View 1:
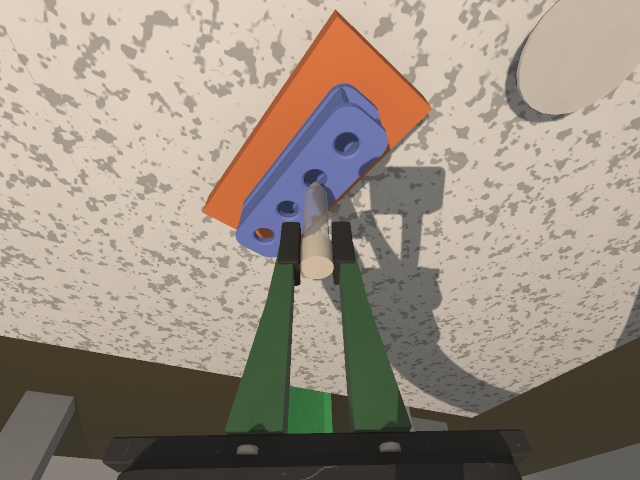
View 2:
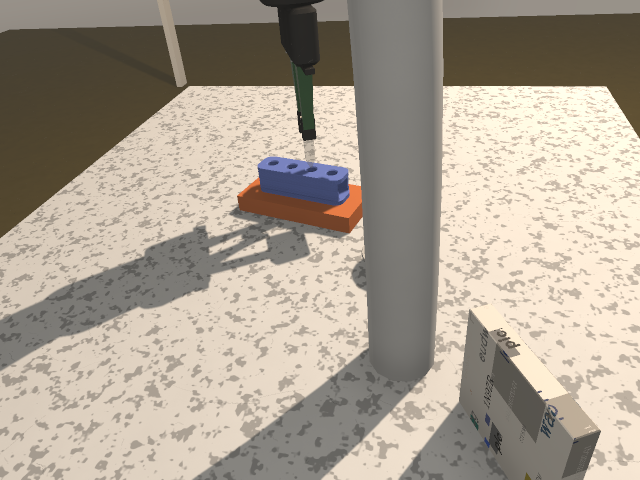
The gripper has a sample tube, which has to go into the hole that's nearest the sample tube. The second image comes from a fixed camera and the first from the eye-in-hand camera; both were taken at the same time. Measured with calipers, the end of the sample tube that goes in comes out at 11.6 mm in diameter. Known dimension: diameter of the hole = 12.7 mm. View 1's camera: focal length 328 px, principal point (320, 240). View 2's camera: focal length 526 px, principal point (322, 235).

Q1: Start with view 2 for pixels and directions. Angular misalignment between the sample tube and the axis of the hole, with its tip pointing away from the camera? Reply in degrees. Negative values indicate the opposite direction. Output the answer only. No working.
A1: 0
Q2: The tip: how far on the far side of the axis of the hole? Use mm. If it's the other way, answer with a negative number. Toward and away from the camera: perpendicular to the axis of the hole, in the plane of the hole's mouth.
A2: -0.2
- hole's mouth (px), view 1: (315, 180)
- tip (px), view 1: (315, 183)
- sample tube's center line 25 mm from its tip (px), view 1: (316, 212)
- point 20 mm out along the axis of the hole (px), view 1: (315, 202)
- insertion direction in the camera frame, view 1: [-0.02, -0.68, 0.73]
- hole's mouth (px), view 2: (311, 169)
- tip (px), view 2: (311, 166)
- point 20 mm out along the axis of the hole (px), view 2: (309, 153)
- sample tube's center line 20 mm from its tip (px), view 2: (309, 151)
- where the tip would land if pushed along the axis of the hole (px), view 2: (311, 169)
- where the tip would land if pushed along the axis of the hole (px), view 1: (315, 180)
